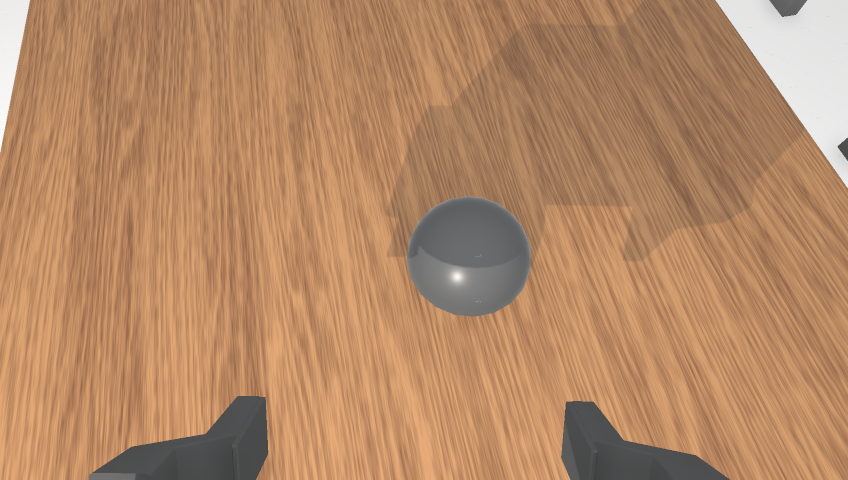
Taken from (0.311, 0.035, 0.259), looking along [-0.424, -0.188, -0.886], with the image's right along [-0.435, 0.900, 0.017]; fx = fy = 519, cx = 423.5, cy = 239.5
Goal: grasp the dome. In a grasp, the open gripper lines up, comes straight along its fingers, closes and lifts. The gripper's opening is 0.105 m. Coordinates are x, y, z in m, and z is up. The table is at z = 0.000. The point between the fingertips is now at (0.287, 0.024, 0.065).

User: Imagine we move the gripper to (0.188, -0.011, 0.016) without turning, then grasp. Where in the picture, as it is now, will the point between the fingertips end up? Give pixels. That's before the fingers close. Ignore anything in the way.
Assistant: (439, 233)

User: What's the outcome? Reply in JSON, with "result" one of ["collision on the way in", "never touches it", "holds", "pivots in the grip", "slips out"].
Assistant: {"result": "holds"}

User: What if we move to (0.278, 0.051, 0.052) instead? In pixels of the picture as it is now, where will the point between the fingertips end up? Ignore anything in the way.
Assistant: (490, 441)

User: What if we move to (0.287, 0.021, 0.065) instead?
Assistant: (407, 422)

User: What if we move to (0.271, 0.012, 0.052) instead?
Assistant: (405, 377)

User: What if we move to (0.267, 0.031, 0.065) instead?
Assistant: (457, 385)

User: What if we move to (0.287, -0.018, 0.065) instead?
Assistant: (312, 375)

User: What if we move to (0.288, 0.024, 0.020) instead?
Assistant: (414, 445)

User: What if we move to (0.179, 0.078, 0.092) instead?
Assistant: (671, 212)

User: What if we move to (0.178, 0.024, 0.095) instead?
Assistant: (538, 154)
